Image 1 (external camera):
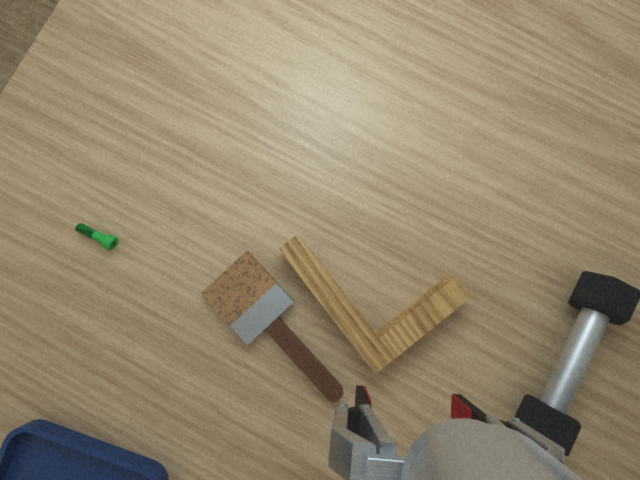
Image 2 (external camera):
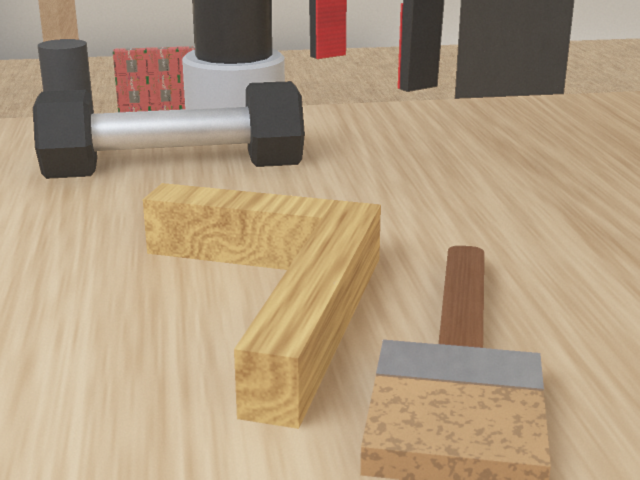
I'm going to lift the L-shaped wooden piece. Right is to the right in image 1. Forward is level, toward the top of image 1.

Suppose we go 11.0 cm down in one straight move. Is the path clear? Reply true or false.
false
